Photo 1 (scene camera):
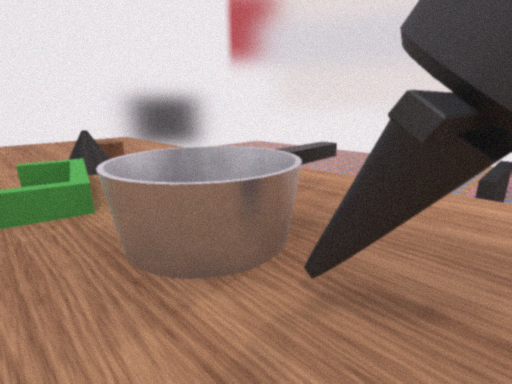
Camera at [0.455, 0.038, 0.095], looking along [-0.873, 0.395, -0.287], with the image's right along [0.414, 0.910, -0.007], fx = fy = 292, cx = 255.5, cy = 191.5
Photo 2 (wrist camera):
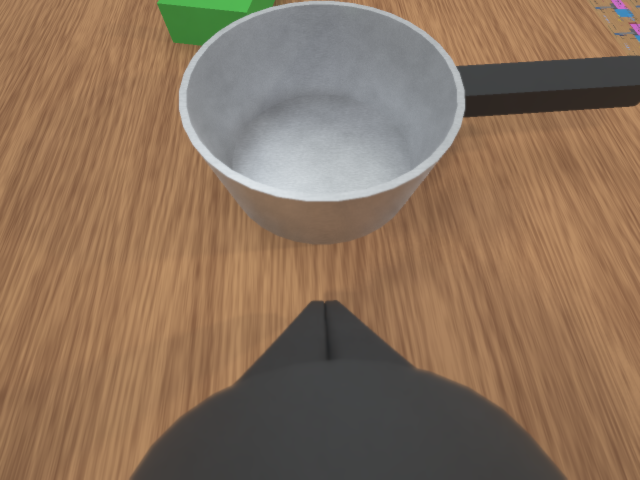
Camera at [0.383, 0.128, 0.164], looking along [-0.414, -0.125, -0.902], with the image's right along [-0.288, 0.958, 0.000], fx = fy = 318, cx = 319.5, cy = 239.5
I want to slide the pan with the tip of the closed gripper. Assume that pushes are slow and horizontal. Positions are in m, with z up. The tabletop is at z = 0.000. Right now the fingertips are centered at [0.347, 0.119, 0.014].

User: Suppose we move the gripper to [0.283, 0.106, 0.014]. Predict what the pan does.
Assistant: It slides along with almost no turn.
